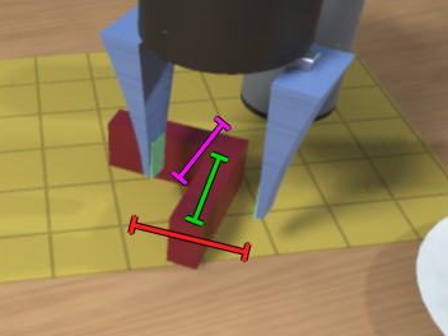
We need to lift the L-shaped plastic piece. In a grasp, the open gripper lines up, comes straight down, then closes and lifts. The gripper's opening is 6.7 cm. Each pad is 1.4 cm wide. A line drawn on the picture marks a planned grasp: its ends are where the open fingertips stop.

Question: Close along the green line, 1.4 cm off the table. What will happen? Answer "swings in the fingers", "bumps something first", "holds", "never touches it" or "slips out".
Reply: bumps something first
